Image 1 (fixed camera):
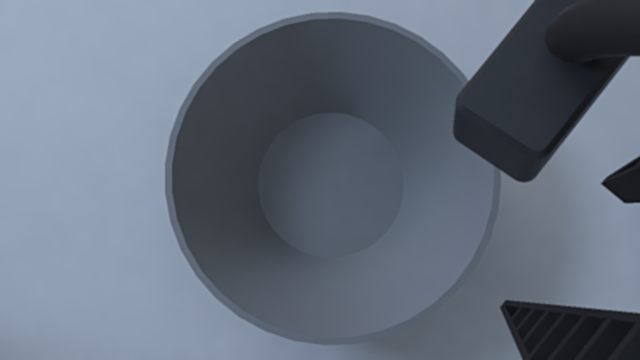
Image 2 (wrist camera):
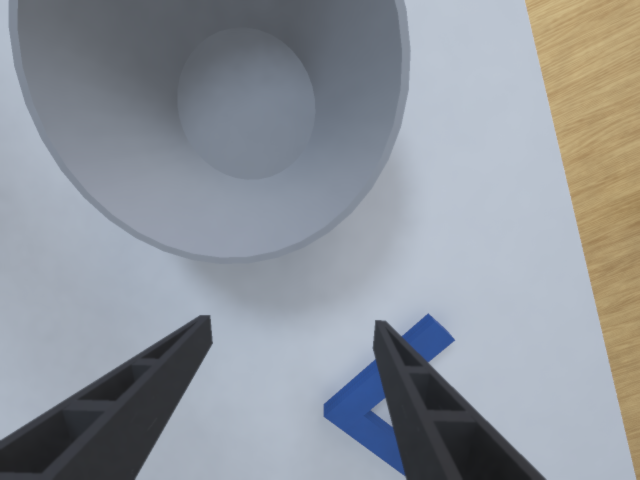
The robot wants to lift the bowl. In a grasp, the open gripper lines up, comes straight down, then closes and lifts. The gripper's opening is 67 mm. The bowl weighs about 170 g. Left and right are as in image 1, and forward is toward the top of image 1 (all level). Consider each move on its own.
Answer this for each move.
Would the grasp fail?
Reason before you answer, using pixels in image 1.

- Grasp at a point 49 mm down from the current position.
Open fingertips: (484, 300) and (564, 202)
Their height above the table: 32 mm
Way in: clear.
Between the pads: nothing. They close 12 mm to the side of it.
Answer: Yes.

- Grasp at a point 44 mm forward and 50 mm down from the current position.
Open fingertips: (481, 215) and (559, 121)
Their height above the table: 31 mm
Way in: a finger hits the bowl at (493, 223).
Answer: Yes.
